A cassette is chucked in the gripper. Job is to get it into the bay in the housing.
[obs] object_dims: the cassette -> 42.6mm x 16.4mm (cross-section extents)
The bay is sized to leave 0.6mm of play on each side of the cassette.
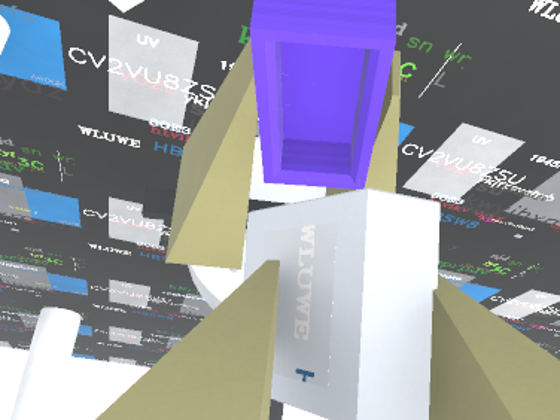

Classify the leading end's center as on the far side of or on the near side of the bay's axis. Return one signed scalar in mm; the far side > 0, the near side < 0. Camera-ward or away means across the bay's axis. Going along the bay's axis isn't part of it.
-2
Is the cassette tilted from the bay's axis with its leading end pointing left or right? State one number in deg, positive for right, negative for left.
0
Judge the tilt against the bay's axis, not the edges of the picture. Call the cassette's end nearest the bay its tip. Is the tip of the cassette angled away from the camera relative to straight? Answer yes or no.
no
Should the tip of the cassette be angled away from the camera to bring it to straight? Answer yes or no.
yes
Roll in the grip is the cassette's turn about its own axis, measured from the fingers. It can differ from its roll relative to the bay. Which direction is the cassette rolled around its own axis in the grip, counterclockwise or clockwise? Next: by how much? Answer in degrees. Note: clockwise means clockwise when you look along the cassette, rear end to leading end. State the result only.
31 deg clockwise
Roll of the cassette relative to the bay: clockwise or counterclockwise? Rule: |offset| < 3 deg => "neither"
Clockwise
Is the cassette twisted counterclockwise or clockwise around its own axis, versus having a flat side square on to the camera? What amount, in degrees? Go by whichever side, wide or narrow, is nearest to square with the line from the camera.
35 deg clockwise
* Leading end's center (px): x=333, y=207
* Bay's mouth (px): x=317, y=124
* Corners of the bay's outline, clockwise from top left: x=274, y=47, x=370, y=55, x=349, y=180, x=279, y=175
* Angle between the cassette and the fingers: 59 deg
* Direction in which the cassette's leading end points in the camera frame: [0.05, -0.99, 0.11]
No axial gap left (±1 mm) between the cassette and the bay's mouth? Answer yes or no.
No
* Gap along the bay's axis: 21 mm
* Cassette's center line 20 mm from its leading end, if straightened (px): x=329, y=302
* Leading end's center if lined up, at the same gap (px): x=312, y=209
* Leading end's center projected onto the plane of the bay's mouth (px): x=337, y=121
